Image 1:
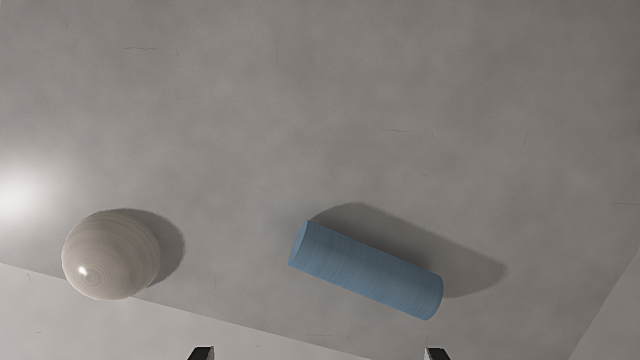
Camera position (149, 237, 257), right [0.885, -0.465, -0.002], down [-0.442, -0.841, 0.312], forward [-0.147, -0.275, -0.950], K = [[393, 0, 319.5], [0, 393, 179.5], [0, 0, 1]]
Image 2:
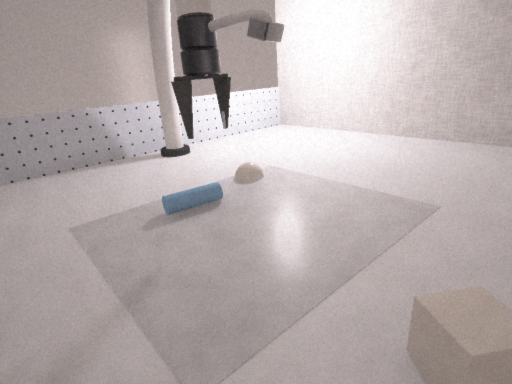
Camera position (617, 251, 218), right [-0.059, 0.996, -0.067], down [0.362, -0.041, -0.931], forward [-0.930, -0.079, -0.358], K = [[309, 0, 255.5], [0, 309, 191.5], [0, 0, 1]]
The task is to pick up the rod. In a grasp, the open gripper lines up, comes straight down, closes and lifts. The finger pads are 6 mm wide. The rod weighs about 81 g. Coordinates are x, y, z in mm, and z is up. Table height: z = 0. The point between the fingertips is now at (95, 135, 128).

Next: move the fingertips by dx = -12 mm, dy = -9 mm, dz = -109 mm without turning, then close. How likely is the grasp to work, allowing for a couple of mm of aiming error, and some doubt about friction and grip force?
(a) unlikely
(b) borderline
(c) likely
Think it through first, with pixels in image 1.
Open fingertips: (247, 250) and (373, 251)
Their height above the table: 19 mm
Way in: a finger hits the rod at (374, 260).
Answer: a

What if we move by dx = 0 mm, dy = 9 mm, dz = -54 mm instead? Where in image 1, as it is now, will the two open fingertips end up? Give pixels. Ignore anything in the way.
(231, 265) and (392, 266)
